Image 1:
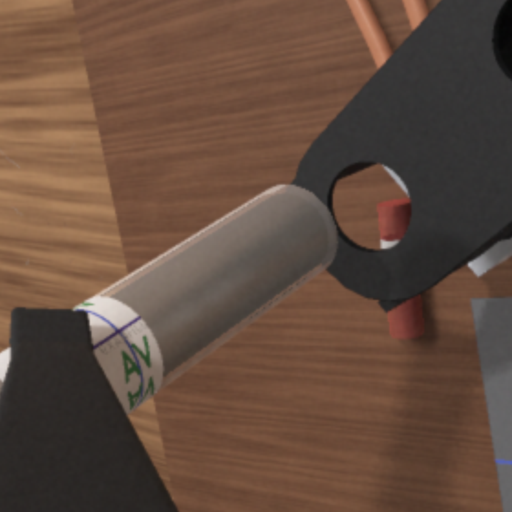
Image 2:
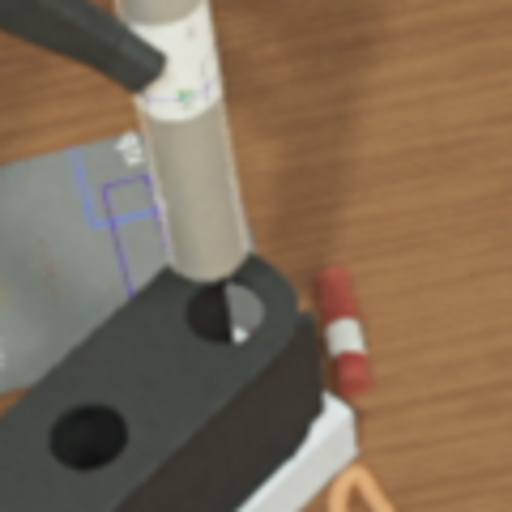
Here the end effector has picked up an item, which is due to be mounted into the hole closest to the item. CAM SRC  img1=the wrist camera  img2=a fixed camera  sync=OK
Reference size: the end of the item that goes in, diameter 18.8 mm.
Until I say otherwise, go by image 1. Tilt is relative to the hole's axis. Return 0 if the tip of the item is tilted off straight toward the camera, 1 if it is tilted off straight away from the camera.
0
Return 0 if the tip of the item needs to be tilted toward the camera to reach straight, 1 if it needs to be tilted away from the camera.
1
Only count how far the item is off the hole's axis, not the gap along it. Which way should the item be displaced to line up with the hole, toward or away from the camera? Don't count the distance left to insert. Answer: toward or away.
away
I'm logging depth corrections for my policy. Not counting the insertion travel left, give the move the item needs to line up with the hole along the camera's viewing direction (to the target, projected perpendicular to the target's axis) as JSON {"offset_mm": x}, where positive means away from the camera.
{"offset_mm": 2.0}
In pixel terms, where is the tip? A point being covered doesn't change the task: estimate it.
[296, 229]
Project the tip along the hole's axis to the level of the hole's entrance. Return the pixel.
[371, 195]
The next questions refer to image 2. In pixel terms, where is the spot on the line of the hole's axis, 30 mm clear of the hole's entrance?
[210, 238]
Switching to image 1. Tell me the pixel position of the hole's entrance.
[367, 207]
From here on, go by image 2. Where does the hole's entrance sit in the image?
[224, 310]
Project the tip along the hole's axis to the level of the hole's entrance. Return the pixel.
[221, 320]
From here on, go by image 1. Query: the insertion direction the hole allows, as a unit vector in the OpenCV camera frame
[0.72, -0.35, 0.60]
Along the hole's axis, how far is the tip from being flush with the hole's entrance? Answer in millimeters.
27.8 mm
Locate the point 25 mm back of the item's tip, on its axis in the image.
[219, 281]
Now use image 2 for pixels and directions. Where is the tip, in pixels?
[208, 253]
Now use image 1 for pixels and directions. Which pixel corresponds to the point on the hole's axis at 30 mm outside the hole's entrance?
[286, 245]
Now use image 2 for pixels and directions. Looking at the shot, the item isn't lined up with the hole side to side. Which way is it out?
Left
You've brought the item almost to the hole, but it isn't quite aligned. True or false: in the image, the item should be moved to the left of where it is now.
False
